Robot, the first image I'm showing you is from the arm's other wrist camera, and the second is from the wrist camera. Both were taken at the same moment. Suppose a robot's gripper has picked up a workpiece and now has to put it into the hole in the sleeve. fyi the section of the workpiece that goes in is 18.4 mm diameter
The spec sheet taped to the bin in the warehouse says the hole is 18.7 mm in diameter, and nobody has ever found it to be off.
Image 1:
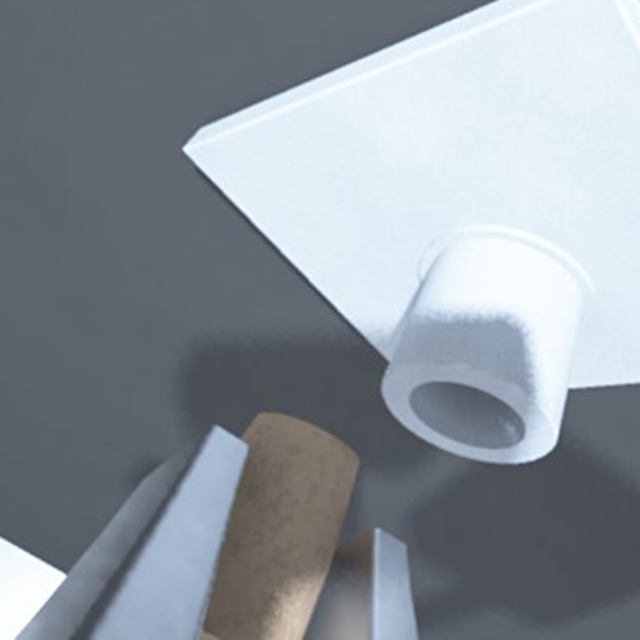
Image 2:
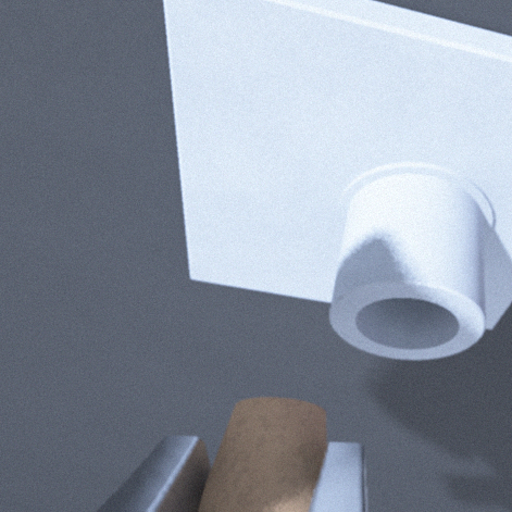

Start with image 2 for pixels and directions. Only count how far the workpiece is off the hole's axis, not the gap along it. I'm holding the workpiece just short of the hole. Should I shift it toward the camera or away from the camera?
I should shift it toward the camera.
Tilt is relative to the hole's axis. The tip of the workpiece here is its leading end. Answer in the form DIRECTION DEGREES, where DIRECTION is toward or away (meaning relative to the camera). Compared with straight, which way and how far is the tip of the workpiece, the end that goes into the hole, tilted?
toward 6
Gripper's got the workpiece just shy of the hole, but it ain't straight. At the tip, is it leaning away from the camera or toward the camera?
Toward
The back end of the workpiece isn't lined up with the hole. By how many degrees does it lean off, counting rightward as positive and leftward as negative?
+2°
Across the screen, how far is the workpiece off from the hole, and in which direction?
19.3 mm to the left
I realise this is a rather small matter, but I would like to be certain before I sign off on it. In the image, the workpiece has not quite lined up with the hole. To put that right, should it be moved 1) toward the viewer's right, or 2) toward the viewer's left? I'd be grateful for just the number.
1
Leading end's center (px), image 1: (307, 441)
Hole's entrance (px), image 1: (466, 416)
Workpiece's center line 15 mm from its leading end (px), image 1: (247, 561)
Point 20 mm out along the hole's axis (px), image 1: (423, 553)
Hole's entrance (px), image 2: (407, 325)
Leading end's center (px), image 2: (281, 410)
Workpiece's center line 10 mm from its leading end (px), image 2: (269, 476)
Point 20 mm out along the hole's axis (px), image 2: (398, 442)
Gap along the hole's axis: 14.4 mm
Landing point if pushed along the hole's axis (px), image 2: (298, 331)
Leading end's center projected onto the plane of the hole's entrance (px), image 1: (351, 349)
